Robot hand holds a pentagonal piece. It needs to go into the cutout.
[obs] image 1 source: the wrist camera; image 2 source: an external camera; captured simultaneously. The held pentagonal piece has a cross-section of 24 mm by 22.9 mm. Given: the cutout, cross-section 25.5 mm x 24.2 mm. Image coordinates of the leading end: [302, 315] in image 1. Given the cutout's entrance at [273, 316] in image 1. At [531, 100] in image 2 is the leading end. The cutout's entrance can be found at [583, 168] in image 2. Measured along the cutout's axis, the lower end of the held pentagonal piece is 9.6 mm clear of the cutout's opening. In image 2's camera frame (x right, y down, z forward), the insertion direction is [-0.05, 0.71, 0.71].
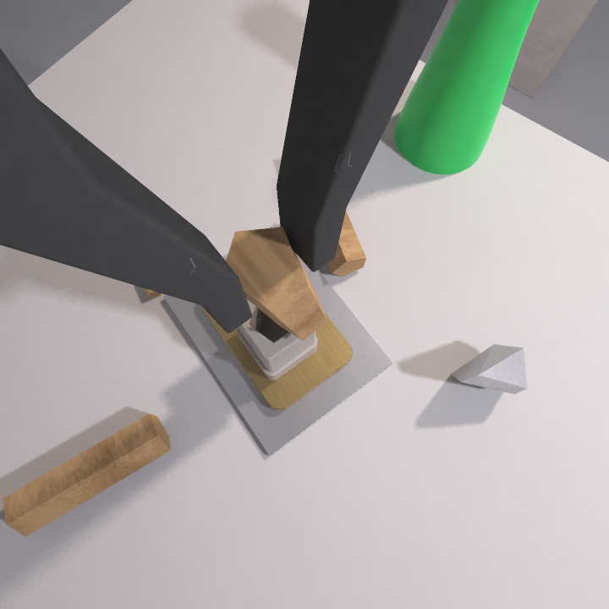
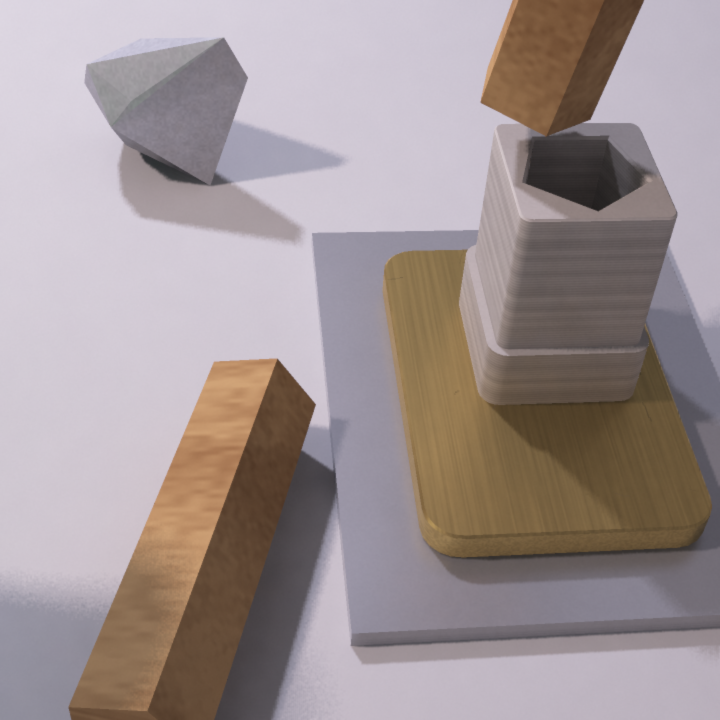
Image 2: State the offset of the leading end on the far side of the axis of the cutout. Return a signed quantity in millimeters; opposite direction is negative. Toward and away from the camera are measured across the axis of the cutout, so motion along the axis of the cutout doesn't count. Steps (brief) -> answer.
Image 2: leading end at [531, 100], cutout at [583, 168]
Image 1: leading end at [302, 315], cutout at [273, 316]
Let g be the gap along the axis, d the offset away from image 2's camera, and s the offset to the right in image 2
s ≈ -12.9 mm
In image 2 it looks 11.4 mm out along the axis: 0.82 g + 0.57 d + 0.02 s = 11.4
In image 1 it looks -1.6 mm out along the axis: 0.31 g - 0.94 d - 0.12 s = -1.6
Solving: g = 9.7 mm, d = 6.5 mm
Answer: 6.5
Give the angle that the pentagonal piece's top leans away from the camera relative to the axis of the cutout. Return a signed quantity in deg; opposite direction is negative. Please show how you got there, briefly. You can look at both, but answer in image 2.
Leading end at [531, 100]
20 mm back along its center line: [567, 12]
If it were straight, that would be at [547, 10]
The difference has a component of 3.4 px farther from the camera
At about 2.56 px/mm, that's 3.4 / 2.56 = 1.3 mm
Its top leans asin(1.3 / 20) = 4° that way, so its leading end points closer to the camera
Answer: 4
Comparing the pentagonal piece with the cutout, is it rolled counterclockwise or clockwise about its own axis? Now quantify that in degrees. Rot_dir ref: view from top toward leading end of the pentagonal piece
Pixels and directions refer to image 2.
counterclockwise, 2 deg
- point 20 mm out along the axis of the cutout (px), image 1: [271, 303]
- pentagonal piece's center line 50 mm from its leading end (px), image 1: [282, 289]
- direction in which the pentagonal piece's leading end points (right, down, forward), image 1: [0.14, 0.20, 0.97]
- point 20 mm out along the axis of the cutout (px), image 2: [602, 83]
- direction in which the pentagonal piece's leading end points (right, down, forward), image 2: [-0.25, 0.70, 0.67]
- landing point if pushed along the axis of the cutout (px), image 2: [524, 140]
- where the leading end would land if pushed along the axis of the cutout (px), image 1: [302, 321]
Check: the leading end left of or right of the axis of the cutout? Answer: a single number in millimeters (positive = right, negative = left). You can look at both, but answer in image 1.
14.0
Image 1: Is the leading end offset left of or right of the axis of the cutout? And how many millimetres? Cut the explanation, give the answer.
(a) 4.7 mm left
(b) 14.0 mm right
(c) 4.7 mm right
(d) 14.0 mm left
b
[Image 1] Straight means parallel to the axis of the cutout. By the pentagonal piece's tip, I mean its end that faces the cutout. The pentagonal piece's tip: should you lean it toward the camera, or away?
toward
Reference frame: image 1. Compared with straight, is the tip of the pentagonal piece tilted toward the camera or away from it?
The tip is tilted 6° away from the camera.
